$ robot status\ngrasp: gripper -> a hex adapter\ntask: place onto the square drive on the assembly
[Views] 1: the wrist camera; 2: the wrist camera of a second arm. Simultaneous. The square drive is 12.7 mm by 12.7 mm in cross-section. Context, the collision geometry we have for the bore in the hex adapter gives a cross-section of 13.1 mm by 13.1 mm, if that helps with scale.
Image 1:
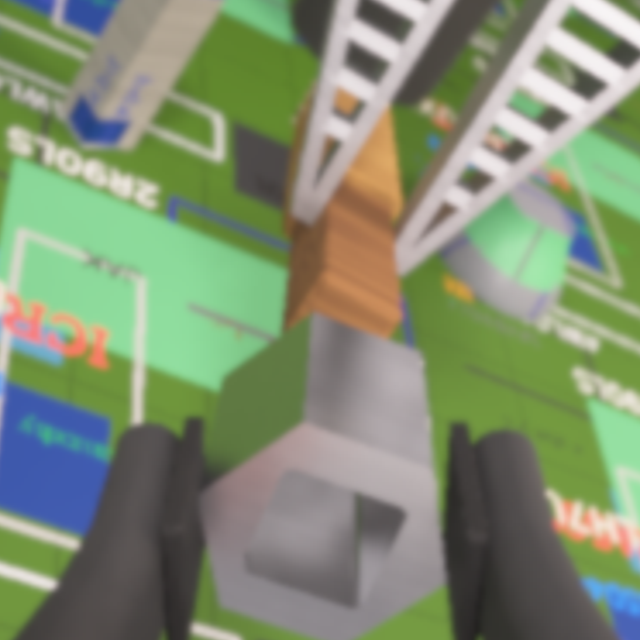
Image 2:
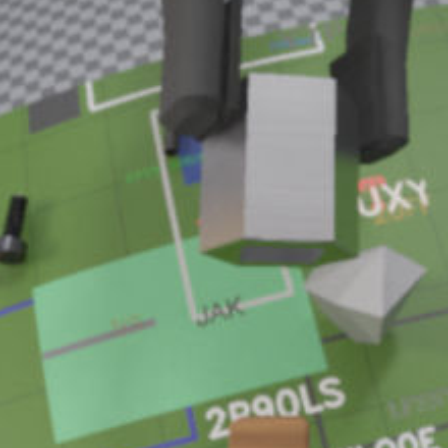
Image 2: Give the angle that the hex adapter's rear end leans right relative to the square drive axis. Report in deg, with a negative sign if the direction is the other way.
+1
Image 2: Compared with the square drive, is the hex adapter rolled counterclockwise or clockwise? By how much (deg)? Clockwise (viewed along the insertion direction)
counterclockwise, 9°
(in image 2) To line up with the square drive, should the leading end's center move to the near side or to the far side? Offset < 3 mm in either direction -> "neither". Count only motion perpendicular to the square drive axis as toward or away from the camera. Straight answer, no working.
neither
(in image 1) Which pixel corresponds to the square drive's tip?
[340, 332]
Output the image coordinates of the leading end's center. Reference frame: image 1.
[329, 414]
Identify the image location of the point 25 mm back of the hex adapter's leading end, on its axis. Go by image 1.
[323, 528]
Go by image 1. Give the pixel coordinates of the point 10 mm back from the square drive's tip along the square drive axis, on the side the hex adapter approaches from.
[340, 363]
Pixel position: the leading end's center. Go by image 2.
[280, 255]
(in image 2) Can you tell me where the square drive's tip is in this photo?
[270, 417]
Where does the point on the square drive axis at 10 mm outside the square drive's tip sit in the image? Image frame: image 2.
[270, 356]
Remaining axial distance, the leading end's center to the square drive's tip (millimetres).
26.8 mm
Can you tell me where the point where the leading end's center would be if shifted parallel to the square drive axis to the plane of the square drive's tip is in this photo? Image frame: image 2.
[280, 417]
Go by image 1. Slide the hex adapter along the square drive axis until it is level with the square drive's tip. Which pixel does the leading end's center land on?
[331, 323]
